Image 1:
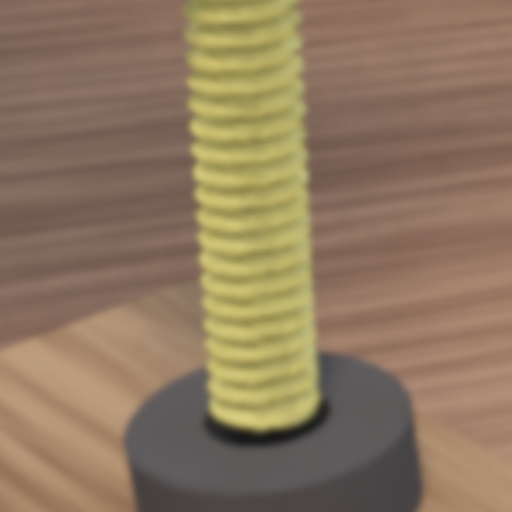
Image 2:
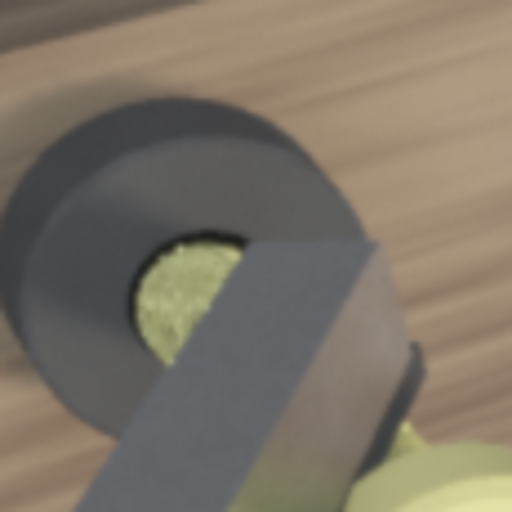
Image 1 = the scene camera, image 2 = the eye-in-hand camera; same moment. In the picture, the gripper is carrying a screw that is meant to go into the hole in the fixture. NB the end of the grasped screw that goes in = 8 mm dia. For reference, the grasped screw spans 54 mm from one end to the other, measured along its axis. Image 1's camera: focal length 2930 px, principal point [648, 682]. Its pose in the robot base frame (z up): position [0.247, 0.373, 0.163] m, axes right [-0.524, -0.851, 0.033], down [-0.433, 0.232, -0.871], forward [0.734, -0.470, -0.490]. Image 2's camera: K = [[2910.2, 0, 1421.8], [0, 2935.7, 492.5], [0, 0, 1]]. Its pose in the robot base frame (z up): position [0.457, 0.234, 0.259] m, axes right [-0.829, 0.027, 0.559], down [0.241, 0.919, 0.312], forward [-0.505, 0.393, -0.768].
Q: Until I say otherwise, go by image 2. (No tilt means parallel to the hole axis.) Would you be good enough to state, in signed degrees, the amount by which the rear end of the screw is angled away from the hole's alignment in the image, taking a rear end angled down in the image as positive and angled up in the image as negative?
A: -6°
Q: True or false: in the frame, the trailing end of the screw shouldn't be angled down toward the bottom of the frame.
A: False
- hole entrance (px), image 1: [267, 415]
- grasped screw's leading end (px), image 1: [264, 407]
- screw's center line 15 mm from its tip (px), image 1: [253, 212]
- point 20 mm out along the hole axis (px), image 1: [226, 159]
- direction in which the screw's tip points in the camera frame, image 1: [-0.02, 0.86, 0.51]
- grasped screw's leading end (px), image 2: [202, 304]
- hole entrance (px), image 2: [205, 300]
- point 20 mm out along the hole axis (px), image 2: [302, 432]
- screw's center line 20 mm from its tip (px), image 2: [291, 405]
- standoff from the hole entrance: 0.05 cm
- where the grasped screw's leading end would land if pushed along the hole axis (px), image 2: [199, 300]
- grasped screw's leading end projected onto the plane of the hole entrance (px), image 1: [265, 414]
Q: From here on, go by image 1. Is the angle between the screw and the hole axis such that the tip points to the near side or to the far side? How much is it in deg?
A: 2° to the near side
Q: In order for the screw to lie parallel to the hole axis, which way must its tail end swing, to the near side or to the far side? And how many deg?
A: 2° to the near side
